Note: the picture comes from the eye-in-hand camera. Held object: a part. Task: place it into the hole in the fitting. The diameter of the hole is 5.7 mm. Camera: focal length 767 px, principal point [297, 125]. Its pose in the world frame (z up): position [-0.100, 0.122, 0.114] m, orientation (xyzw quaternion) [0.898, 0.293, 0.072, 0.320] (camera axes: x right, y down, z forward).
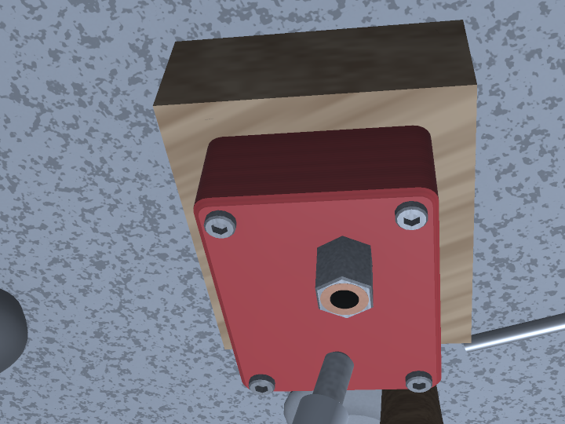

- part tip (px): [340, 358]
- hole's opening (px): [344, 299]
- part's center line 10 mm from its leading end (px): [325, 405]
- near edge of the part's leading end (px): [340, 351]
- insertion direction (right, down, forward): [0.06, -0.62, 0.79]
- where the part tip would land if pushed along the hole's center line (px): [341, 300]
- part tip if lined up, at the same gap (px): [343, 357]
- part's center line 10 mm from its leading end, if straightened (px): [339, 407]
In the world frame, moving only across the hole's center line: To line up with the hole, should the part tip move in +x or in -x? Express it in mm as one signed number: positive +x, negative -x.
+0.2
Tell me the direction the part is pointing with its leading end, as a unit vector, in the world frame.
[0.20, 0.13, -0.97]
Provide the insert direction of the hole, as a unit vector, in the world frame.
[0.00, 0.00, -1.00]
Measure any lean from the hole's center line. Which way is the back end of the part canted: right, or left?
It's canted left.
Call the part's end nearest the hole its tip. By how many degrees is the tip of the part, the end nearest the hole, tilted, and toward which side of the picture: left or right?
14.1° to the right
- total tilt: 14.1°
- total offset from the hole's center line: 0.7 mm
